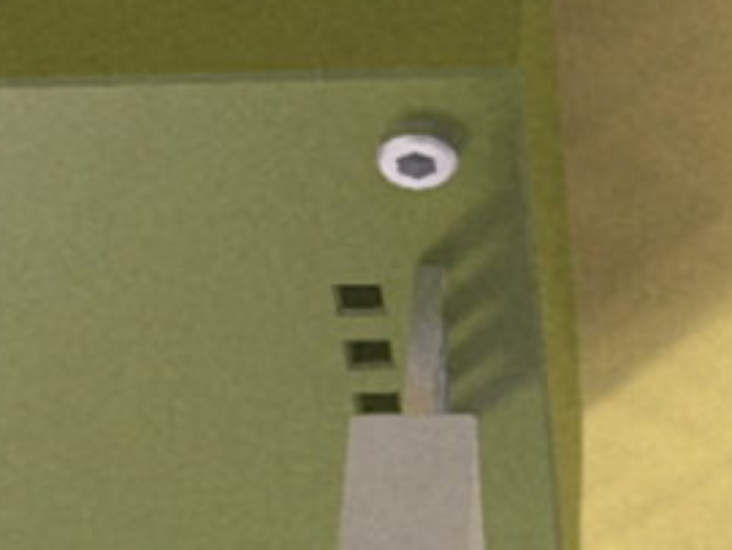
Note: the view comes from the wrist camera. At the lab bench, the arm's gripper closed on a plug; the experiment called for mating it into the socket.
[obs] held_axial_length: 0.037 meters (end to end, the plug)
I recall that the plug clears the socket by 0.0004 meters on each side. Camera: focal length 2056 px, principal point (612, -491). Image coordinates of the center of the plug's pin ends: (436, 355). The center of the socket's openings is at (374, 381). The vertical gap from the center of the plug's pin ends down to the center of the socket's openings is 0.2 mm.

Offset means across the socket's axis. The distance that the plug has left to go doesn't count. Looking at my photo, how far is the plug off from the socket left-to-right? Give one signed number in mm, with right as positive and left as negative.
+3.3 mm
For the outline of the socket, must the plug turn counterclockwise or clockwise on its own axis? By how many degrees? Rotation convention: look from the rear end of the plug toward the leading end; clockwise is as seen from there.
2 deg counterclockwise
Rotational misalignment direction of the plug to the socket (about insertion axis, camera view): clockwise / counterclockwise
clockwise
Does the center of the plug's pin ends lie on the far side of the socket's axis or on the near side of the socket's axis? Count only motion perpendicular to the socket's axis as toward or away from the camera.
near side
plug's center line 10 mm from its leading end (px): (424, 530)
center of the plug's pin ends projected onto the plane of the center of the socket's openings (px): (436, 351)
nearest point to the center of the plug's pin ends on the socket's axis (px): (374, 385)
